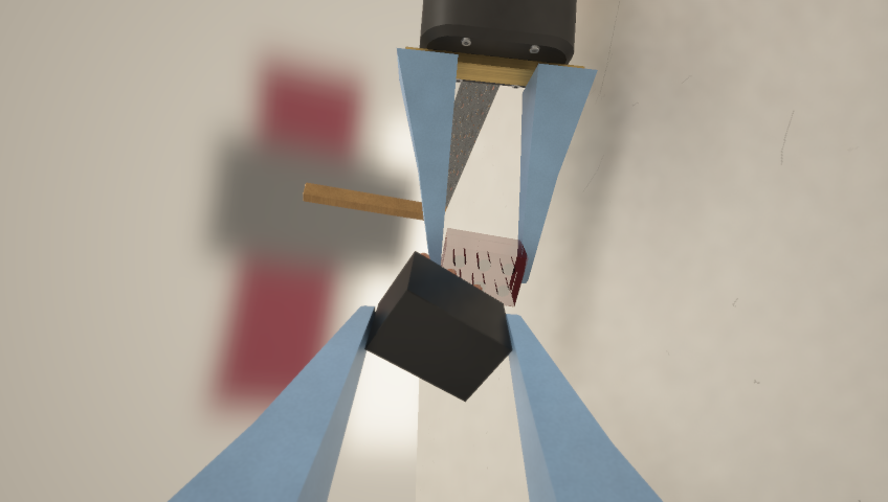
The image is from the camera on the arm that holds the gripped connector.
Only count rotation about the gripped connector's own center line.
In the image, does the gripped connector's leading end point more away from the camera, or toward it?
Away
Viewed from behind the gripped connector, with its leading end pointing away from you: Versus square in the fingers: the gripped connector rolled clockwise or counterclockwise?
Clockwise
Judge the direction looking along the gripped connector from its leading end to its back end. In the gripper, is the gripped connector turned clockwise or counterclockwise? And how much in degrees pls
Counterclockwise, 30°
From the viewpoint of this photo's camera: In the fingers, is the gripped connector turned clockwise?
Yes
